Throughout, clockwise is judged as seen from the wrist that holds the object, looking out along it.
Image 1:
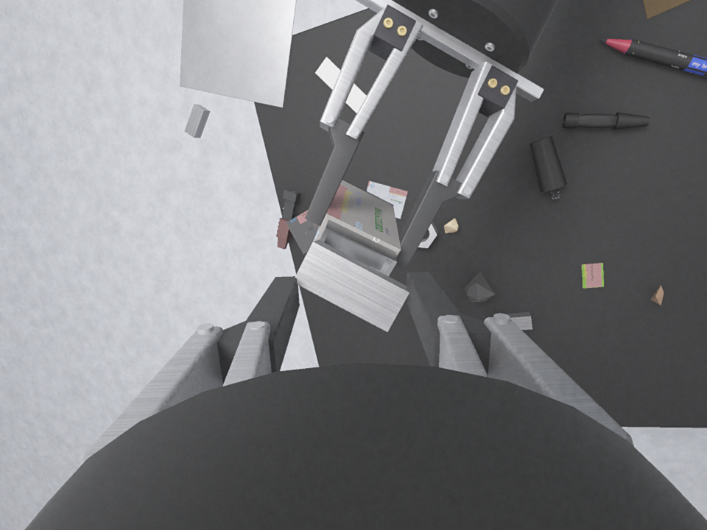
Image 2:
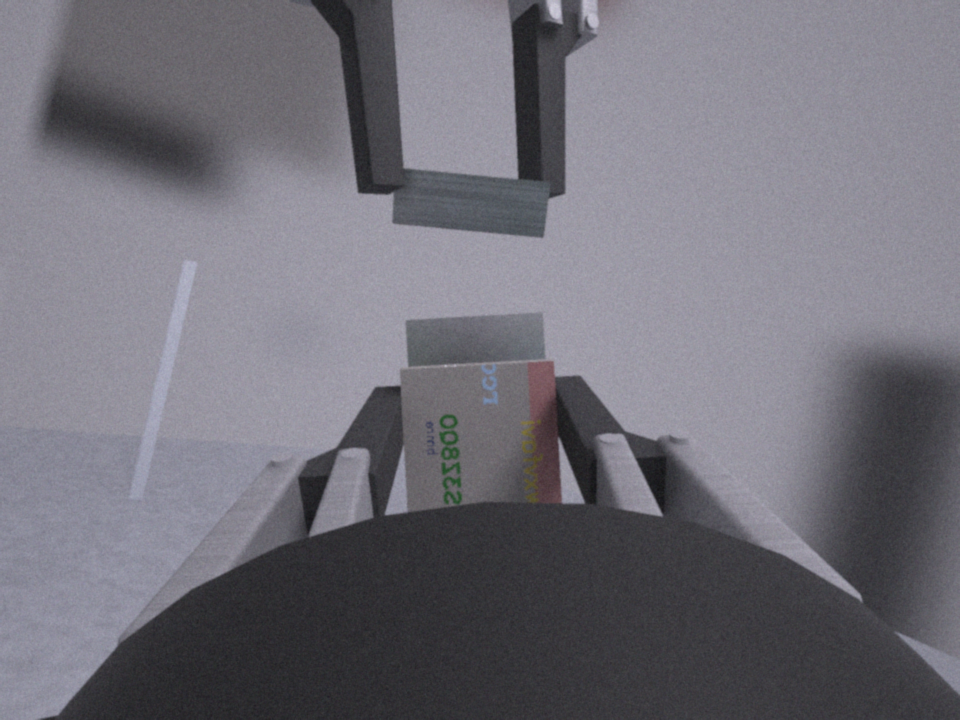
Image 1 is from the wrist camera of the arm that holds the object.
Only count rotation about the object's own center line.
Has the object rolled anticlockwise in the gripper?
No
